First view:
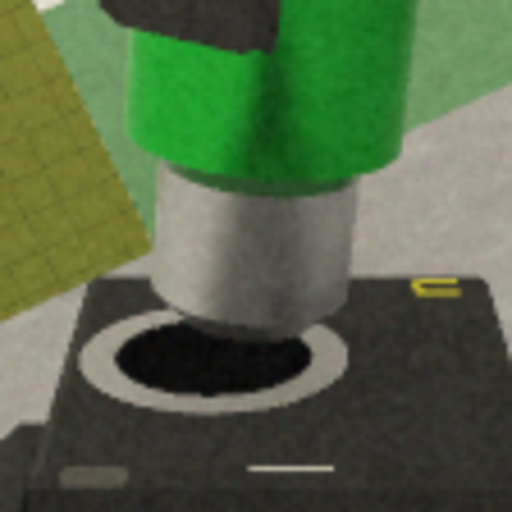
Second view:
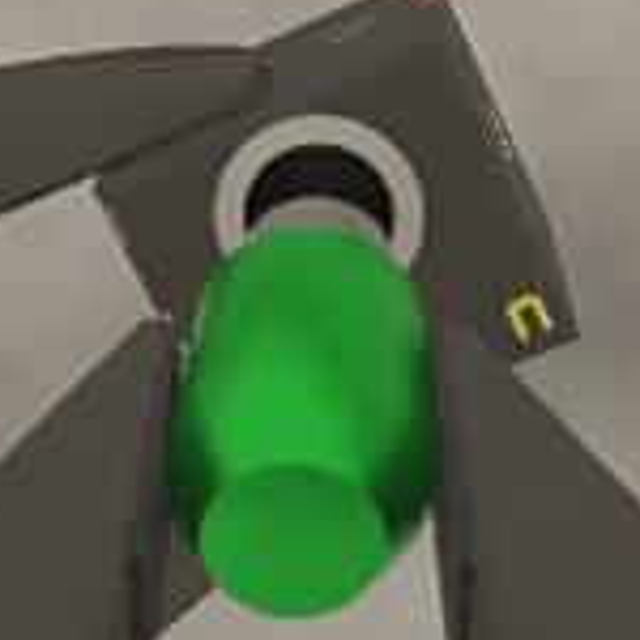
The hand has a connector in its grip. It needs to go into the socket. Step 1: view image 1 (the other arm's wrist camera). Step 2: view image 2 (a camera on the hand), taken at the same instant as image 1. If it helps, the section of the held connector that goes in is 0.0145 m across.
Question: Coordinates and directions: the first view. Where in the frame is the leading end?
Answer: (247, 312)
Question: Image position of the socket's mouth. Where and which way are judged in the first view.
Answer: (213, 355)
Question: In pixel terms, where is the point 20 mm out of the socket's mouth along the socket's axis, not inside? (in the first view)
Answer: (209, 99)
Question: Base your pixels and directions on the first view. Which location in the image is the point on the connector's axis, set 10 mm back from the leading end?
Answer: (258, 185)
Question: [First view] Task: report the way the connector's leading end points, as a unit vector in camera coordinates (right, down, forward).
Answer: [-0.09, 0.93, 0.37]
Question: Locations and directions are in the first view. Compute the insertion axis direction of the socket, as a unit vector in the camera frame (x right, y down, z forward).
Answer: [0.00, 0.94, 0.34]
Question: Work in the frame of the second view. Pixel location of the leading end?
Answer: (317, 258)
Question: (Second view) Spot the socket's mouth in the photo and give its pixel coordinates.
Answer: (319, 216)
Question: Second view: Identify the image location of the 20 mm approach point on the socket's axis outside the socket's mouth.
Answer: (308, 293)
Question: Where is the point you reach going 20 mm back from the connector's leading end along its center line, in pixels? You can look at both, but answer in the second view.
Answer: (308, 363)
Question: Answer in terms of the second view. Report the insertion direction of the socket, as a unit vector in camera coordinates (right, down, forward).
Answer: [0.03, -0.28, 0.96]
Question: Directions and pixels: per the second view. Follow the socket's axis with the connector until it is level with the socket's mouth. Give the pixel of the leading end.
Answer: (319, 243)
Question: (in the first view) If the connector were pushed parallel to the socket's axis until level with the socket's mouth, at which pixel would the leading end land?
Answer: (247, 362)
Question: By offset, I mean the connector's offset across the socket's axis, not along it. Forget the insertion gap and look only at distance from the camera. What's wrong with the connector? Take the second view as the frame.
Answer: Too far from the camera.
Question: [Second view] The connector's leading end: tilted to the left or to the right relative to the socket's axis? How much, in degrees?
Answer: 1° left
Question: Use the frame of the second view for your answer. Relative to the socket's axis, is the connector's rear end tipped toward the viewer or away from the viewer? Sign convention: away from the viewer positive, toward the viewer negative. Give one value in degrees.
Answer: 5
